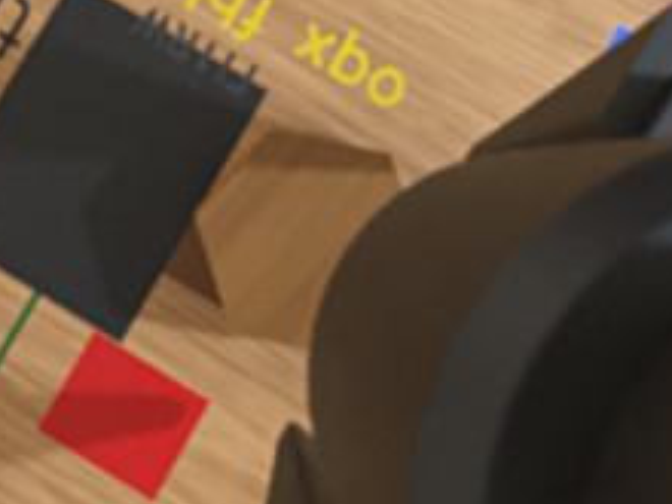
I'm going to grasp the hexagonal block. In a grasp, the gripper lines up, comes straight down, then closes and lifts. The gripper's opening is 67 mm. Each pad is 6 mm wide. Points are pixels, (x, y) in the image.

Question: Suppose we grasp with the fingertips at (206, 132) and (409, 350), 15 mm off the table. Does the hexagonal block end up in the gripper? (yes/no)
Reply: yes
